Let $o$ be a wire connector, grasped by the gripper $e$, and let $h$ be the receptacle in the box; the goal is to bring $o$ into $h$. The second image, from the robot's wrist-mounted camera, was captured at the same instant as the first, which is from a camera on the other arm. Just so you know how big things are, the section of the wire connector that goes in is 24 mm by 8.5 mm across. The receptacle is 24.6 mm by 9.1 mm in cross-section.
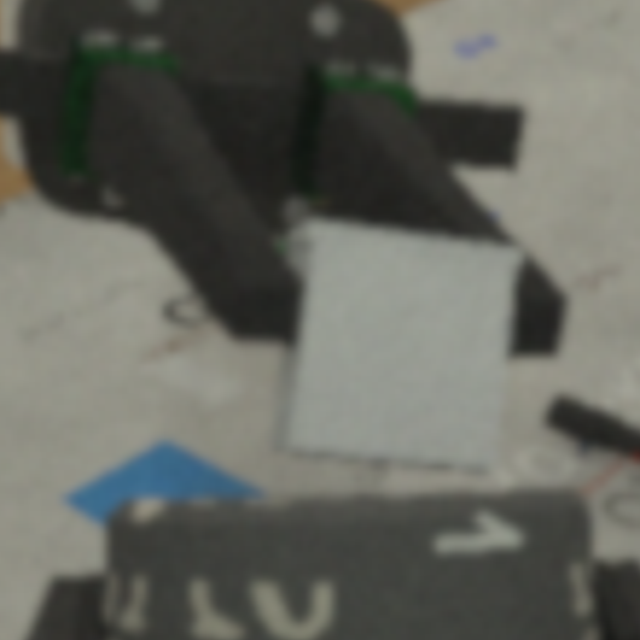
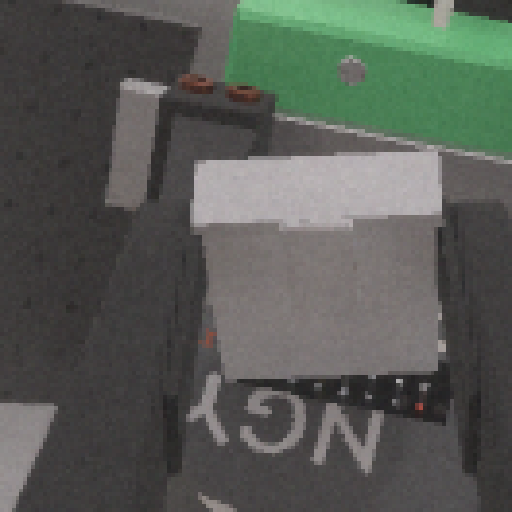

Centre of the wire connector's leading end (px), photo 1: (381, 462)
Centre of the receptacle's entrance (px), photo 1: (363, 496)
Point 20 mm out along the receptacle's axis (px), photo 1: (360, 323)
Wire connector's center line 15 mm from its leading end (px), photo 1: (396, 333)
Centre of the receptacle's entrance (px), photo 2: (347, 373)
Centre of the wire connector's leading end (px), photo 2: (331, 348)
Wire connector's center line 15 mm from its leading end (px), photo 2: (323, 259)
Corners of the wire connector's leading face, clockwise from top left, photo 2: (227, 324), (435, 315), (439, 373), (225, 382)
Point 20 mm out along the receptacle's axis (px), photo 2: (362, 257)
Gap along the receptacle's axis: 3.9 mm
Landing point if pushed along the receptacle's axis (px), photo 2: (329, 369)
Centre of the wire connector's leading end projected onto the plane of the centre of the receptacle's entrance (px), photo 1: (382, 496)
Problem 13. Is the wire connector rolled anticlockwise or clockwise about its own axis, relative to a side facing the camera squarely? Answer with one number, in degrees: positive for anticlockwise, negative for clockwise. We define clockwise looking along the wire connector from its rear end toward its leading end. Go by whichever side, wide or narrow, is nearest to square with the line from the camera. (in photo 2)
-4
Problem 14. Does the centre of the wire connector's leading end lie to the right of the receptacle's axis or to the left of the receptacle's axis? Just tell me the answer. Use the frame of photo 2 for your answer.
Left
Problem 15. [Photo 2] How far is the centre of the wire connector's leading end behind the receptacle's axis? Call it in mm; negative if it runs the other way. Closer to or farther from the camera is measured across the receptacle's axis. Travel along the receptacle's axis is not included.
0.2
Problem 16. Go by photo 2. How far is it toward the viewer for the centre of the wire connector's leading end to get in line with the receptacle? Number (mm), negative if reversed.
0.2
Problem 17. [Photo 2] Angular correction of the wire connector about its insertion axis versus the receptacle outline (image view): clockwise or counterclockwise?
clockwise
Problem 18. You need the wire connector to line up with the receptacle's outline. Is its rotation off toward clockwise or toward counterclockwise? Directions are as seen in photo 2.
It's off toward counterclockwise.
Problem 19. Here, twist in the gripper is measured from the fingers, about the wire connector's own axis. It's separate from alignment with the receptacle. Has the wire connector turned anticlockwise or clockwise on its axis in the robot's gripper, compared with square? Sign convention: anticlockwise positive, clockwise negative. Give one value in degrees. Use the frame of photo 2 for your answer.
0
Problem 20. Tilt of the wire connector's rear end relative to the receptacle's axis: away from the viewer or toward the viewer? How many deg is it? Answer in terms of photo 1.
2° away
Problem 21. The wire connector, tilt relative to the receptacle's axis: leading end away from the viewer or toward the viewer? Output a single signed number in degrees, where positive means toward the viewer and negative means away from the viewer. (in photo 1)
2
